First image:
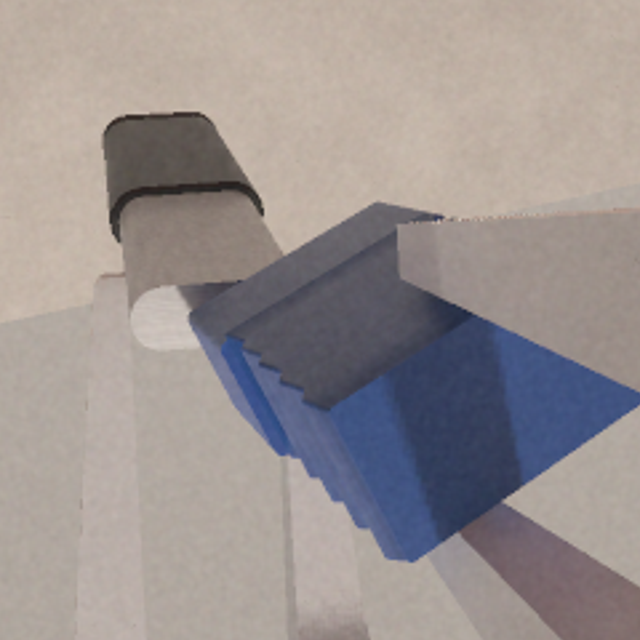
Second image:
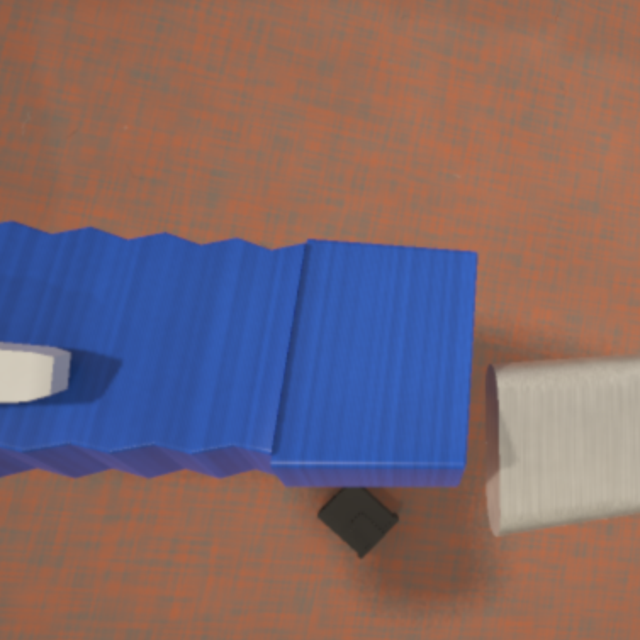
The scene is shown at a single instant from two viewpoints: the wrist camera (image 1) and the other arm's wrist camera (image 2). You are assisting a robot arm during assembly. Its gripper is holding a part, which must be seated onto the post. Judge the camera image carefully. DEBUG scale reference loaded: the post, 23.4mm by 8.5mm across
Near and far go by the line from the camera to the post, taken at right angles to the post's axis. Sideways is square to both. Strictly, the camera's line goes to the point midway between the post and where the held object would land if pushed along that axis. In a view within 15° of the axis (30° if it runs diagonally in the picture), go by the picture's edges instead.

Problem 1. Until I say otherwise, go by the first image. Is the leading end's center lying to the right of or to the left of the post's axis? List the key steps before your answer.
Leading end at (310, 304), post at (221, 313)
Gap along the axis ≈ 2.9 mm
Pushed straight on, it lands at (306, 297)
Its miss has a component of 83.8 px right
Scale that way ≈ 7.72 px/mm
Offset = 83.8 / 7.72 = 10.9 mm
Answer: right
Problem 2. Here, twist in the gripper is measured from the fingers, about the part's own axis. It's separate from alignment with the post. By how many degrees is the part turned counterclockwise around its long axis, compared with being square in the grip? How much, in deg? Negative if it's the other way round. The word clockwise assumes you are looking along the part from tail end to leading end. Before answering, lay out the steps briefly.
Across its leading end, its midline runs from (211, 364) to (405, 246)
Square in the fingers, that would run from (197, 316) to (417, 292)
So it's rolled about 25° counterclockwise
Answer: 25
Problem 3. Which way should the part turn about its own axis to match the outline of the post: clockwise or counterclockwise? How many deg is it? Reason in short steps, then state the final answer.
Across its leading end, its midline runs from (211, 364) to (405, 246)
Matched to the post, that would run from (197, 316) to (417, 292)
So it's rolled about 25° counterclockwise
Answer: clockwise, 25 degrees
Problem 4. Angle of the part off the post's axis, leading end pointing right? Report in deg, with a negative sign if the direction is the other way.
-8
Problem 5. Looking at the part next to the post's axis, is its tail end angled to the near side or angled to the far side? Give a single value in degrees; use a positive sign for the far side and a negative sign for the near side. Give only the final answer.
-6
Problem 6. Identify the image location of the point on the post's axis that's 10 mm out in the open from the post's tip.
(230, 338)
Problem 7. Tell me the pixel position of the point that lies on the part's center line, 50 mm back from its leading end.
(456, 384)
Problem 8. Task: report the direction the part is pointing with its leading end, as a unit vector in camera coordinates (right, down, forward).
[-0.29, 0.03, 0.96]
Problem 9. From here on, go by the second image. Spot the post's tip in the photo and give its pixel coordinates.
(492, 449)
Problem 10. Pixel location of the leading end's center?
(468, 368)
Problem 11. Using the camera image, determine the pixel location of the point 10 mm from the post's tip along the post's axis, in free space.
(417, 458)
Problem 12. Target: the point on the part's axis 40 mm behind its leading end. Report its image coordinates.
(139, 355)
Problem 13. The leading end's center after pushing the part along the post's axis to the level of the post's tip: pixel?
(489, 366)
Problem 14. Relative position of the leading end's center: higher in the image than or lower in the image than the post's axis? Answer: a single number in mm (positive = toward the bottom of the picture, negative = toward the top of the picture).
-11.3
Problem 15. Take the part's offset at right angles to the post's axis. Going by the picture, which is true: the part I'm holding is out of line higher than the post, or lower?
higher
